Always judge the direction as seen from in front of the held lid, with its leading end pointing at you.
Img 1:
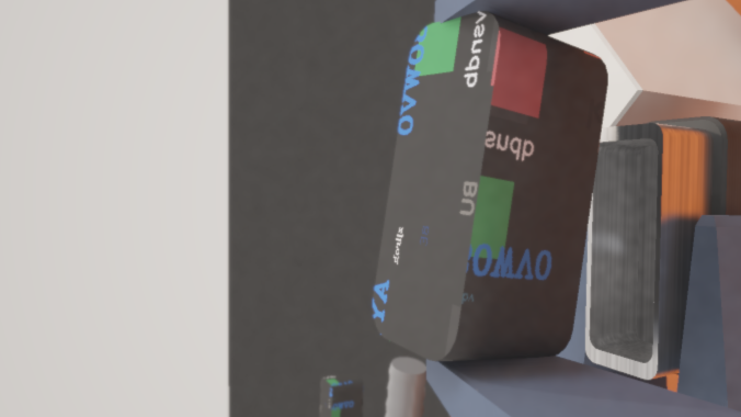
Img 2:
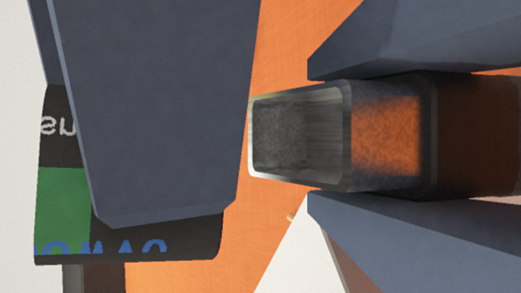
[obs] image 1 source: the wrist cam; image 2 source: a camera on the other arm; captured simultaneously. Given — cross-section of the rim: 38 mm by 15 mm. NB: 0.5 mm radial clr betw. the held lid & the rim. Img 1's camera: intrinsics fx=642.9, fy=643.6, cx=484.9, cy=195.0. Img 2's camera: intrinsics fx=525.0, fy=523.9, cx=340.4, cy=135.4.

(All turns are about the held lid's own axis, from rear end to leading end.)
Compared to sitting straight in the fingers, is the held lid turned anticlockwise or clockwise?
anticlockwise
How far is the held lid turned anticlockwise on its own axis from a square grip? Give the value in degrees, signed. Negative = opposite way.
3
